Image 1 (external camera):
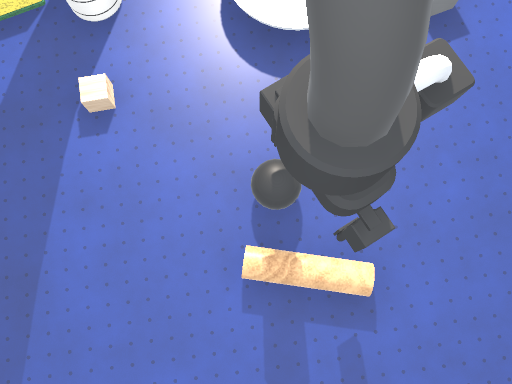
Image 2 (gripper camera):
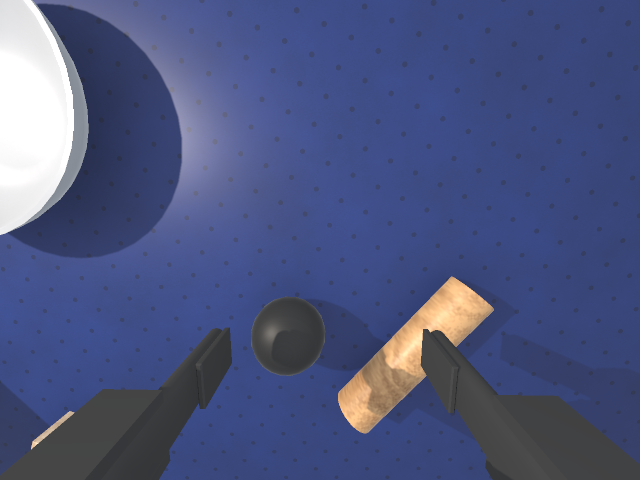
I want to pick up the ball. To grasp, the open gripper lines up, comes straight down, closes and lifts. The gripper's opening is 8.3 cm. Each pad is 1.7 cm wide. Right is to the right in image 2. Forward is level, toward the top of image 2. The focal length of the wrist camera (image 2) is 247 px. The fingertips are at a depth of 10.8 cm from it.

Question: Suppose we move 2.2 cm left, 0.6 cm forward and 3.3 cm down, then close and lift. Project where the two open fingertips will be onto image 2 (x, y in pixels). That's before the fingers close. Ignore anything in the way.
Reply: (214, 301) and (360, 302)

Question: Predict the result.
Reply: It slips out as the fingers close.
